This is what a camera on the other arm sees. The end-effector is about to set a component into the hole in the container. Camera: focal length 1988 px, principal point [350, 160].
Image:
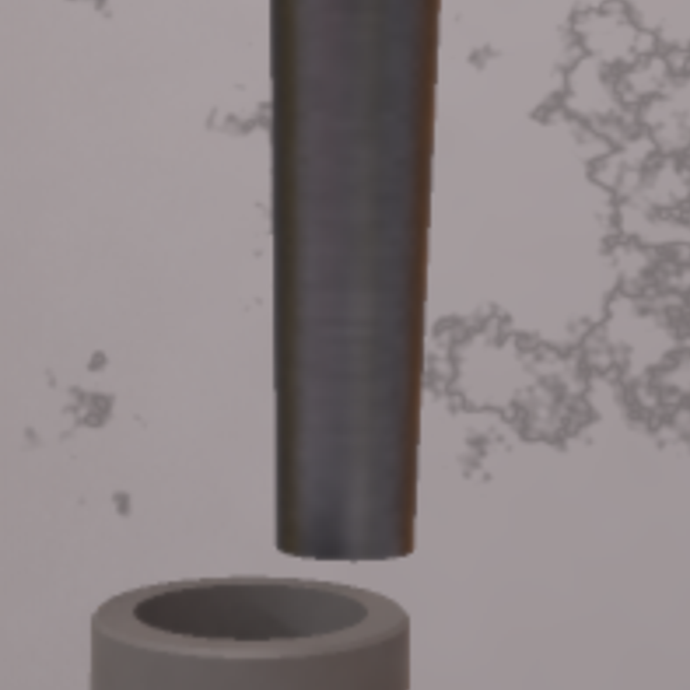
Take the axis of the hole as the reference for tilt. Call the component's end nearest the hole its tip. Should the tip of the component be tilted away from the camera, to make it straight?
Yes
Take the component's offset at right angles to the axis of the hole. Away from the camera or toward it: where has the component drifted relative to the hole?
Away from it
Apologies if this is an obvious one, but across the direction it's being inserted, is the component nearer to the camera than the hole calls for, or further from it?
further
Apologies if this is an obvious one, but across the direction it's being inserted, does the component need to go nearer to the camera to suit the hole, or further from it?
nearer
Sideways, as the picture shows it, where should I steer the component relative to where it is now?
Further left
